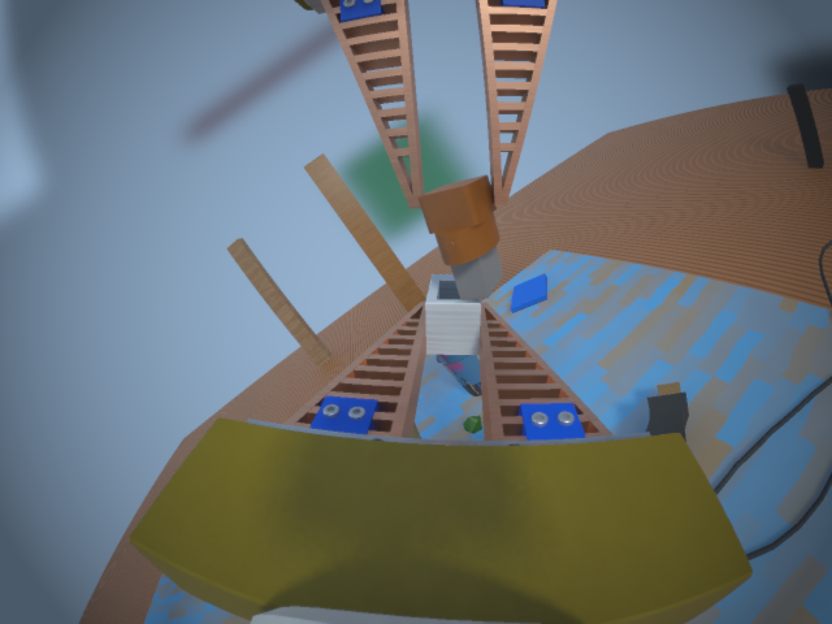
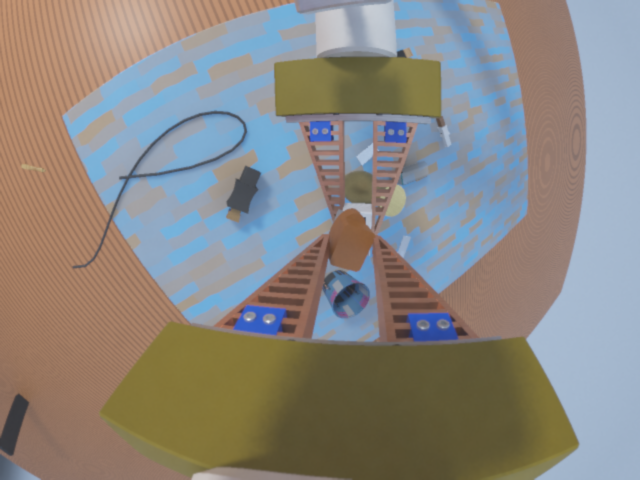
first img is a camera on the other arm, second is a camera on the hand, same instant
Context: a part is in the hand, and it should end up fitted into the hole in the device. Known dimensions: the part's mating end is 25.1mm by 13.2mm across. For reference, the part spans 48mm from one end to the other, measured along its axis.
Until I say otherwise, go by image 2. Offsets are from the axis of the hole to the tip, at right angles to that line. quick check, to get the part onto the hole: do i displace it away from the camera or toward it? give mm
away from the camera, 4 mm
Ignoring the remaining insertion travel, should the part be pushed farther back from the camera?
Yes.
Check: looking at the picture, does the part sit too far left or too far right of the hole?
Too far left
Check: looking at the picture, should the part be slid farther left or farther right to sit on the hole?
Farther right
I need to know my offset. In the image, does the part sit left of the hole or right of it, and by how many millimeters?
Left of it, 15 mm
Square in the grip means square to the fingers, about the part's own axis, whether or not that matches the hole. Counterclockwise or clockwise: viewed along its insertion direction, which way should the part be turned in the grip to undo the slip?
It should be turned counterclockwise in the grip.
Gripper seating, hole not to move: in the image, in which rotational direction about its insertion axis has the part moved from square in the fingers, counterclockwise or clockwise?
Clockwise
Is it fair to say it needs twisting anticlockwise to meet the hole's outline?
Yes
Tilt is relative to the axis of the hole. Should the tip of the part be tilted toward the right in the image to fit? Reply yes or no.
yes
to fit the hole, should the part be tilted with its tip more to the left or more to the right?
right
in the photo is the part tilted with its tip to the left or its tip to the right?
left
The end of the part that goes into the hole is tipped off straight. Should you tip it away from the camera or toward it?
toward
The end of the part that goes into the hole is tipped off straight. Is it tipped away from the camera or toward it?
away
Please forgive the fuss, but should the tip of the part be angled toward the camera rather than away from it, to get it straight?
Yes
